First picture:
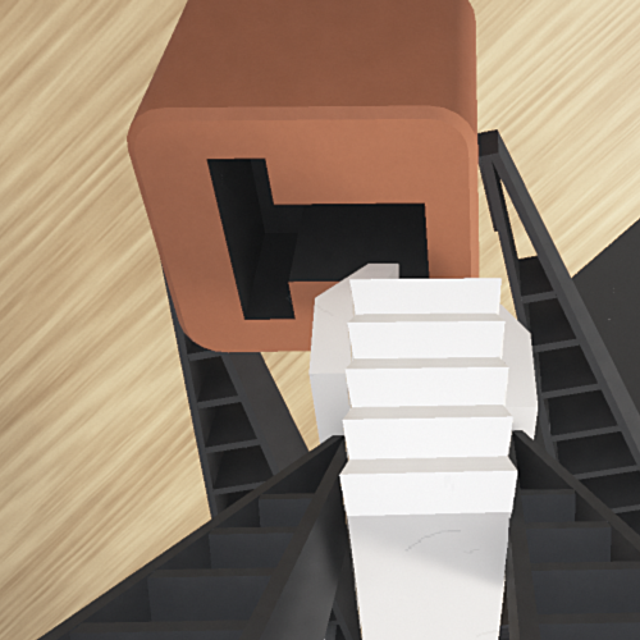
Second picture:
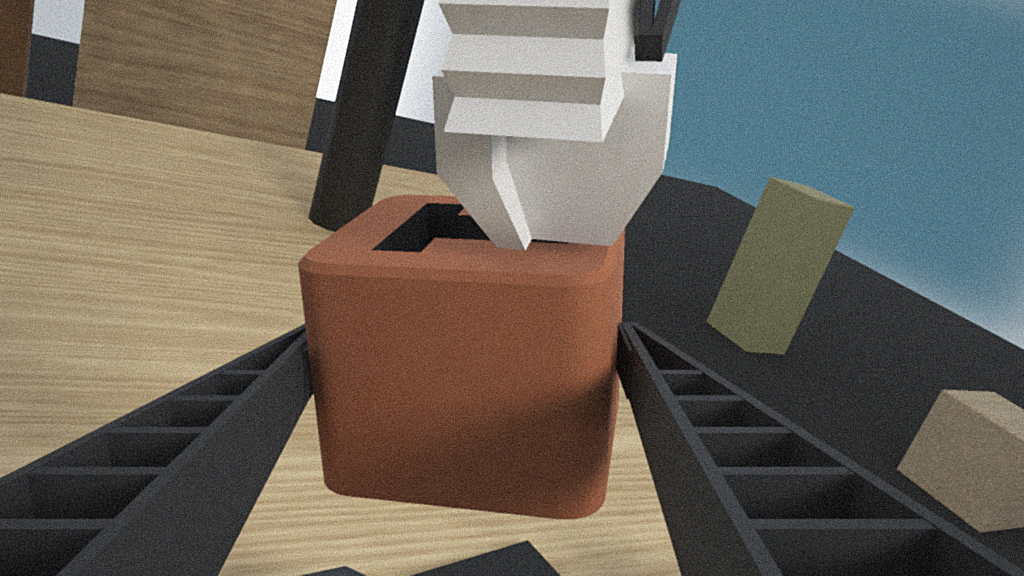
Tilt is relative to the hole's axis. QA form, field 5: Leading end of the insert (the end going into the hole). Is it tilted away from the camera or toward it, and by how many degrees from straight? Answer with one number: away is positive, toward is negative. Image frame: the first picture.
-6°
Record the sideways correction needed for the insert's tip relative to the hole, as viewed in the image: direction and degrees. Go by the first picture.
Right, 3°
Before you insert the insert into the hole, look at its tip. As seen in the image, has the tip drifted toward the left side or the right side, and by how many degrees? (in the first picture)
The left side, 3 degrees
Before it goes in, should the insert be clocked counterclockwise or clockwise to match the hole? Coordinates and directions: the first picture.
counterclockwise
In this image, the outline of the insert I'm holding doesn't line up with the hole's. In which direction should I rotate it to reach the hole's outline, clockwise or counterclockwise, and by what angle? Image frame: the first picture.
Counterclockwise, 2°.
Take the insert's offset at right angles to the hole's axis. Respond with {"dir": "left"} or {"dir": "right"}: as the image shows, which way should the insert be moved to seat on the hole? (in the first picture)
{"dir": "left"}
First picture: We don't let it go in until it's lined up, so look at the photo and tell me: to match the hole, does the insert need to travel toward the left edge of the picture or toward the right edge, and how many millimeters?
Toward the left edge, 15.4 mm
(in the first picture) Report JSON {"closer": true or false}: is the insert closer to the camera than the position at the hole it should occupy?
{"closer": false}
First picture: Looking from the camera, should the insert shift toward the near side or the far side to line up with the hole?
Near side
